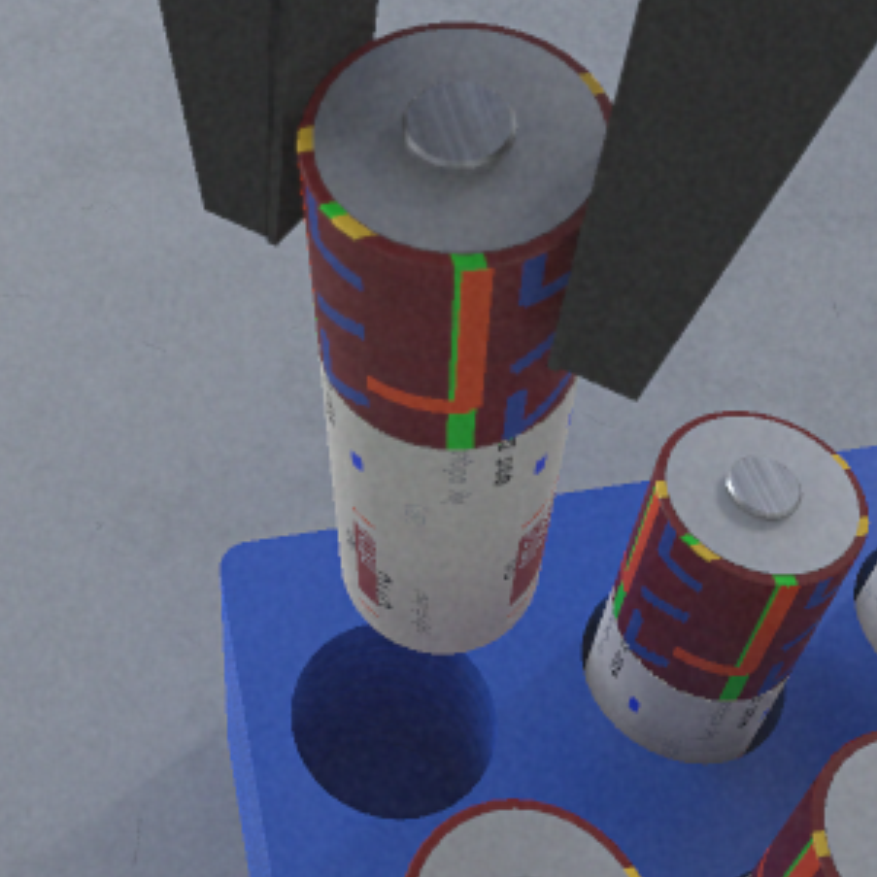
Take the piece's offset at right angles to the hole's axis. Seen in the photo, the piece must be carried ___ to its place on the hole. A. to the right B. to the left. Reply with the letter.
B

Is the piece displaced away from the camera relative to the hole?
Yes

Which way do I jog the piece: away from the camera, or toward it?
toward

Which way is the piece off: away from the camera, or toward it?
away

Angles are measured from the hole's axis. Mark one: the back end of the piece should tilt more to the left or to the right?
right

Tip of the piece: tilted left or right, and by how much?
Right by 3°

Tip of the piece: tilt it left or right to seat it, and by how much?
Left by 3°

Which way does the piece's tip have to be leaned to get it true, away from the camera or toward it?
Toward

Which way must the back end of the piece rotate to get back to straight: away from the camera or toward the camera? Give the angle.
Away from the camera, 10°

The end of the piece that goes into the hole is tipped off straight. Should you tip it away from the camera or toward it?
toward
